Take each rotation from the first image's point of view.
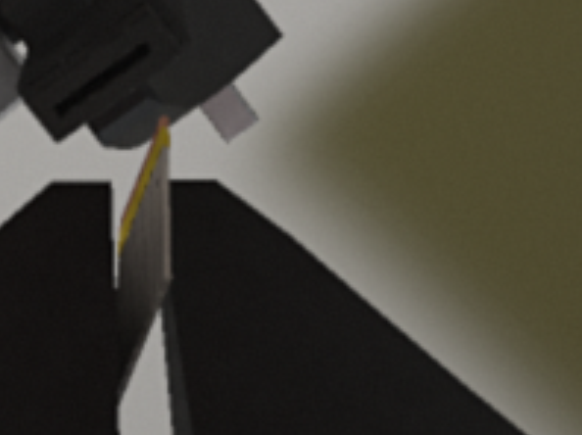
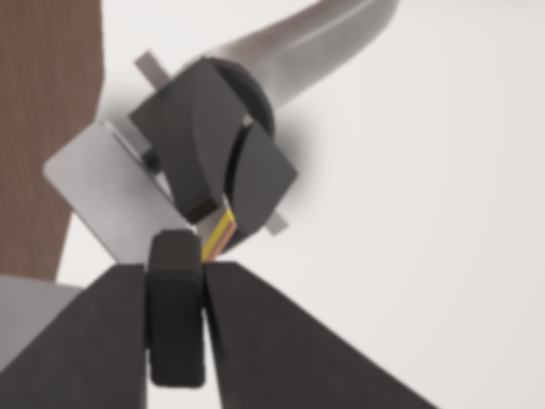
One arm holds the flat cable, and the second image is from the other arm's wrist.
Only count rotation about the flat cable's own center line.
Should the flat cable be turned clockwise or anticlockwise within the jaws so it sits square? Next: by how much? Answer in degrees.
22° anticlockwise

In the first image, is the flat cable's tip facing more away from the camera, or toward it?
Away
